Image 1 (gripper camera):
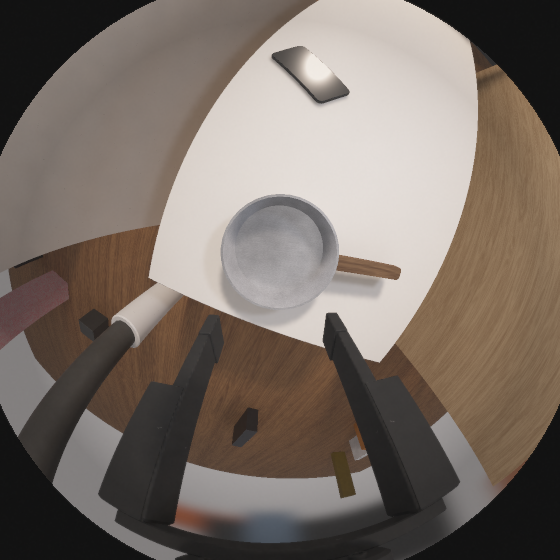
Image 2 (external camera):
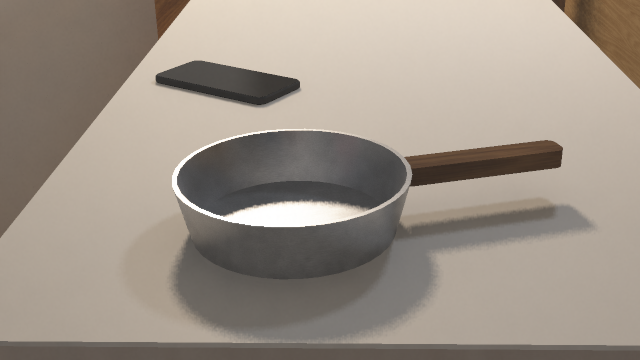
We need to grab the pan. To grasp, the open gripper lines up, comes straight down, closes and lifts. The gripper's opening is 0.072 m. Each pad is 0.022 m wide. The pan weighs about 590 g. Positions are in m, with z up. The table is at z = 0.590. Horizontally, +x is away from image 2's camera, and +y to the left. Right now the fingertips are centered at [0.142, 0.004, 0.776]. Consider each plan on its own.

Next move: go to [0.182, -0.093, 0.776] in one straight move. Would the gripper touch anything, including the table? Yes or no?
No

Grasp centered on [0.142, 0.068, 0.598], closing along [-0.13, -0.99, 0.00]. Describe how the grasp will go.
It swings in the fingers, since they grip too far from its center of mass.
